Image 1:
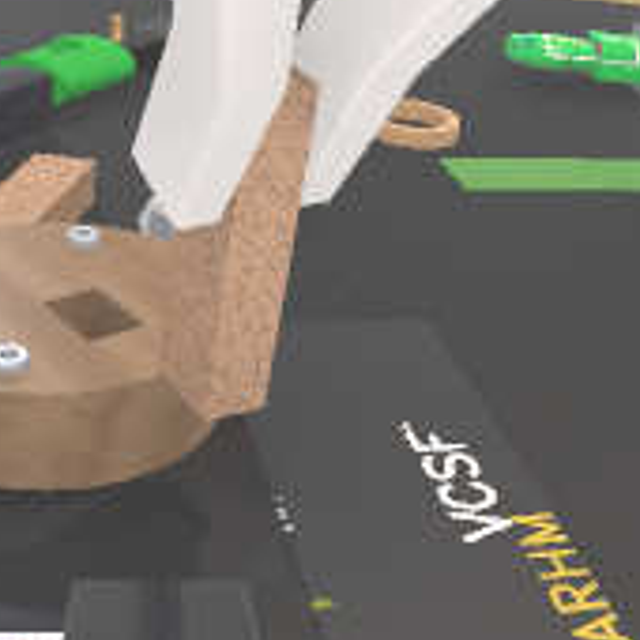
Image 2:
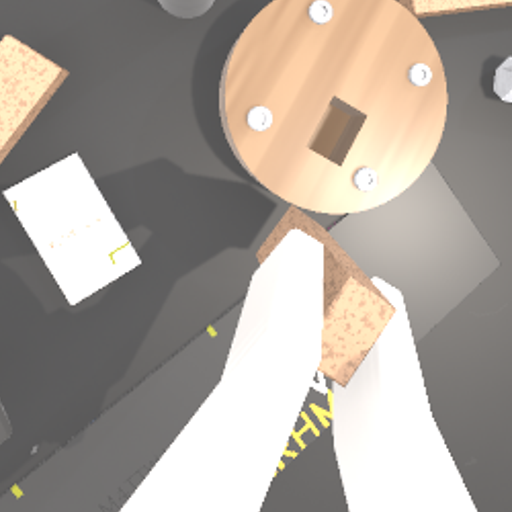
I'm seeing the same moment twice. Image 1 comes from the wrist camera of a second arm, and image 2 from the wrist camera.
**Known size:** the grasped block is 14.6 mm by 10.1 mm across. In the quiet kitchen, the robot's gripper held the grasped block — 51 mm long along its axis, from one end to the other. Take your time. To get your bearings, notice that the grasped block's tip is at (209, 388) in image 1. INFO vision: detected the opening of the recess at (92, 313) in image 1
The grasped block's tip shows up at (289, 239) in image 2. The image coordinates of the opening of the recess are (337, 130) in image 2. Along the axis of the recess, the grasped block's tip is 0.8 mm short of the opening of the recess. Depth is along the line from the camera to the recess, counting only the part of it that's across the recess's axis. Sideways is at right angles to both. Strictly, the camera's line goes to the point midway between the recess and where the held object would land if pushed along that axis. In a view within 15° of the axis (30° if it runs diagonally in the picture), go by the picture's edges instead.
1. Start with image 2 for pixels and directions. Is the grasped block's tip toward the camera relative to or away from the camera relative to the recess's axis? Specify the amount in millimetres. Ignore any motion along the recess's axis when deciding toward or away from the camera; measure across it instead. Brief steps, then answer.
Image 2: leading end at (289, 239), recess at (337, 130)
Image 1: leading end at (209, 388), recess at (92, 313)
Let g be the gap along the axis, d the offset away from image 2's camera, and s the offset downward in image 2
s ≈ 29.6 mm
In image 2 it looks -10.2 mm out along the axis: 0.29 g + 0.89 d - 0.34 s = -10.2
In image 1 it looks -10.9 mm out along the axis: 0.88 g + 0.28 d - 0.39 s = -10.9
Solving: g = 0.9 mm, d = -0.4 mm
Answer: 0.4 mm toward
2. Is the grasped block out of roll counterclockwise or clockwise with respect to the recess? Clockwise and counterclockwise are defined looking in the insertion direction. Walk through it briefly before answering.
Across its leading end, its midline runs from (273, 262) to (306, 217)
Matched to the recess, that would run from (275, 264) to (303, 215)
So it's rolled about 7° clockwise
Answer: Clockwise
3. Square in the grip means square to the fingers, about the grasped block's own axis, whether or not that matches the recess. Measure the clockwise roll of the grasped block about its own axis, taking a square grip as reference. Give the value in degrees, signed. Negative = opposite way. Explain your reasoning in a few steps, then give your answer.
Across its leading end, its midline runs from (273, 262) to (306, 217)
Square in the fingers, that would run from (274, 263) to (304, 216)
So it's rolled about 4° clockwise
Answer: 4
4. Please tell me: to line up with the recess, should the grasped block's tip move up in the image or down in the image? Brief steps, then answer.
Leading end at (289, 239), recess at (337, 130)
Gap along the axis ≈ 0.8 mm
Pushed straight in, it lands at (289, 239)
Its miss has a component of 118.3 px down in the image
Scale that way ≈ 4.0 px/mm
Offset = 118.3 / 4.0 = 29.6 mm
Answer: Up
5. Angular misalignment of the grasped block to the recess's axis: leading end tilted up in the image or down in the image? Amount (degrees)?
5° up
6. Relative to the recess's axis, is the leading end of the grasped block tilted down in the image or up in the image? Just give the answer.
Up
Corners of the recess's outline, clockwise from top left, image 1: (41, 302), (96, 287), (145, 325), (88, 342)
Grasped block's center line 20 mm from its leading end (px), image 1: (226, 271)
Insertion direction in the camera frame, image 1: [-0.03, 0.82, 0.57]
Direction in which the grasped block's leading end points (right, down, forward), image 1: [-0.10, 0.78, 0.62]
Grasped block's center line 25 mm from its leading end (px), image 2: (312, 275)
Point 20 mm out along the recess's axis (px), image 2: (363, 132)
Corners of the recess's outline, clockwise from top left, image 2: (333, 95), (367, 115), (340, 166), (305, 146)
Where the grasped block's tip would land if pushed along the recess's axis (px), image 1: (209, 393)
